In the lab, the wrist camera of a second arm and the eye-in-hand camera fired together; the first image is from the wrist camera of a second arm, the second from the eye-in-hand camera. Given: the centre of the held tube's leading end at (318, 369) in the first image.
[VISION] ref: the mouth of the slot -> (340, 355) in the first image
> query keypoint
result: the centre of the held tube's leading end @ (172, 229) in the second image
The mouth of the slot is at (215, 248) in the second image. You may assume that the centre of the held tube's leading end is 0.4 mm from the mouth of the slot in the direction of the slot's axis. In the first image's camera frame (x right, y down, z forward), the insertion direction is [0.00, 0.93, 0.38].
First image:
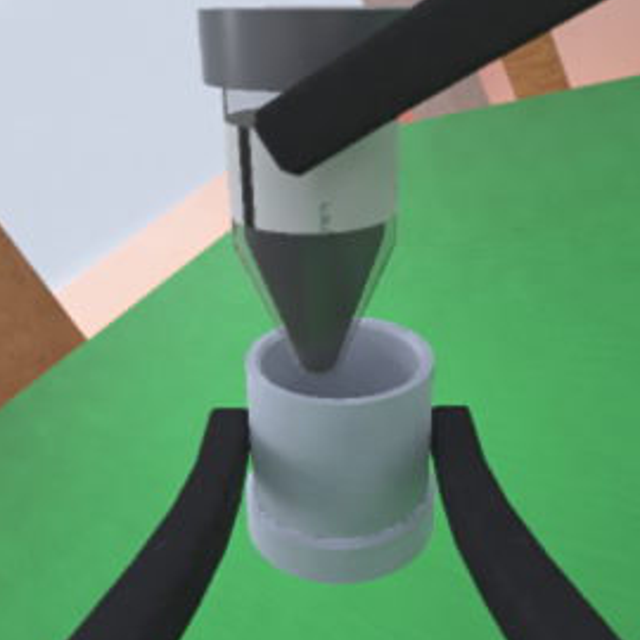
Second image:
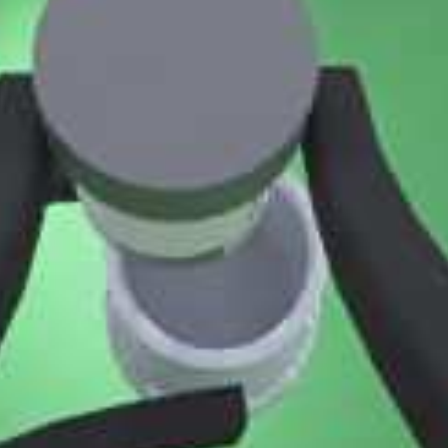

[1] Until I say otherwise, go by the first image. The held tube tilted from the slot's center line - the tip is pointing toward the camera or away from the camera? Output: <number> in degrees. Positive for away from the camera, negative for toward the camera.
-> -1
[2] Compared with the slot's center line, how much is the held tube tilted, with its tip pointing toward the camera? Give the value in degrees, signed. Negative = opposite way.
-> 1
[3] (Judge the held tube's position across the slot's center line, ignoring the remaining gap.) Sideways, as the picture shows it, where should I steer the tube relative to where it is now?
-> Further right
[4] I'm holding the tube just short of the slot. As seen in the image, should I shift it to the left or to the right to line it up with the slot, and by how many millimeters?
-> To the right, 3.9 mm
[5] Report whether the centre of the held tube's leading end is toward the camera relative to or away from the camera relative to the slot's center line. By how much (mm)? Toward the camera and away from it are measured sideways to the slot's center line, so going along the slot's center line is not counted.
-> 6.1 mm toward
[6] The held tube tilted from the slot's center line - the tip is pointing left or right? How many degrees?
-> 0°
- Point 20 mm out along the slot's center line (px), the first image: (339, 253)
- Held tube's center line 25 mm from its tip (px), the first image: (315, 234)
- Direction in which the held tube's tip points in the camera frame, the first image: [0.01, 0.93, 0.37]
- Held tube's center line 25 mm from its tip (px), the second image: (173, 168)
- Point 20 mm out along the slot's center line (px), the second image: (219, 203)
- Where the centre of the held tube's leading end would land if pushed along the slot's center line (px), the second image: (172, 230)
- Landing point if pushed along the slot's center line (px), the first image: (318, 371)
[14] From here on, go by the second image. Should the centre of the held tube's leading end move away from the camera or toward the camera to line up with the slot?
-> Toward
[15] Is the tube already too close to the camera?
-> No
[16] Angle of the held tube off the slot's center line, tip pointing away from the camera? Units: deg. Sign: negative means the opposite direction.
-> -1
